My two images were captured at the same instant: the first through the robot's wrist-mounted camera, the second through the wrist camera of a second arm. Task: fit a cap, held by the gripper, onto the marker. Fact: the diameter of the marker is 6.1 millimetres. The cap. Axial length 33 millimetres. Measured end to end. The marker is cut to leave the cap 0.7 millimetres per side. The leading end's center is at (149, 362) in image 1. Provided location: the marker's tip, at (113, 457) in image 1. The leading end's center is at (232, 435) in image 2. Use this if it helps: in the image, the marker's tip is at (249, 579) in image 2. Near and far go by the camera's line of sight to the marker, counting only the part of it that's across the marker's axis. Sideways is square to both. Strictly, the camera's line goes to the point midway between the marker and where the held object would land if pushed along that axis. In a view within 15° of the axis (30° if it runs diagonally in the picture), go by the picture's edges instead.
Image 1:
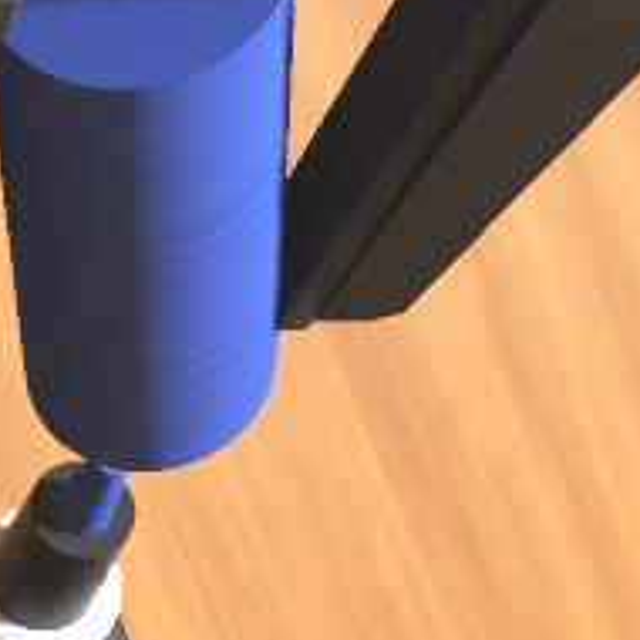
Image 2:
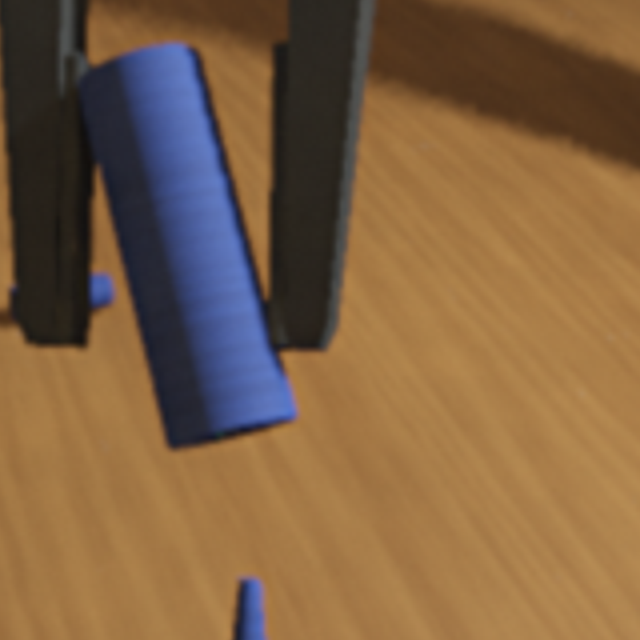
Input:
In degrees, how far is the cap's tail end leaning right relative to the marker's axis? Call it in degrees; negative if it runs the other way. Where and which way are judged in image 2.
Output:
-16

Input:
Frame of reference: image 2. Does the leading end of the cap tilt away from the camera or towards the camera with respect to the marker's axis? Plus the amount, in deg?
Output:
4° towards

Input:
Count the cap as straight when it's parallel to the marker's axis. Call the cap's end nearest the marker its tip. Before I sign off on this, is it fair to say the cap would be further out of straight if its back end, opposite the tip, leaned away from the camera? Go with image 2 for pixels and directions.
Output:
Yes
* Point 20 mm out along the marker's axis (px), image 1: (232, 256)
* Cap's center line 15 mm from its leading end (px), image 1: (143, 198)
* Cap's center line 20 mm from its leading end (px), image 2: (174, 208)
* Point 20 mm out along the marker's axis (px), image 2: (253, 337)
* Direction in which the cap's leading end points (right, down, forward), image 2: [0.23, 0.95, -0.19]
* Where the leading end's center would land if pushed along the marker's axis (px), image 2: (229, 579)
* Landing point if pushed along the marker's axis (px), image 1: (85, 473)

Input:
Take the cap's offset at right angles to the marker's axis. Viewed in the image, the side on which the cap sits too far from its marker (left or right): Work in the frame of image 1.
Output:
Left

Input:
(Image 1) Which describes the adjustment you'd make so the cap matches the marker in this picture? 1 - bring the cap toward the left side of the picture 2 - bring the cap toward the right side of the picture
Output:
2
